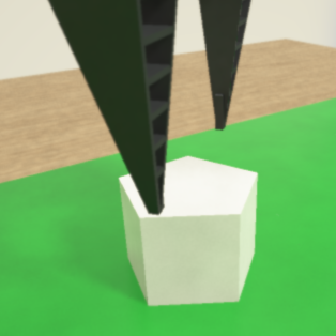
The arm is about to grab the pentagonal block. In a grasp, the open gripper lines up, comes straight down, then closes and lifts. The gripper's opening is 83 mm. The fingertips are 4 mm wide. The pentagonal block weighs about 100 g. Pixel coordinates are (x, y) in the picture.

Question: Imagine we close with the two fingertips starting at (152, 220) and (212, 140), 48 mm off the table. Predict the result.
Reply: The fingers miss it, and close on air.
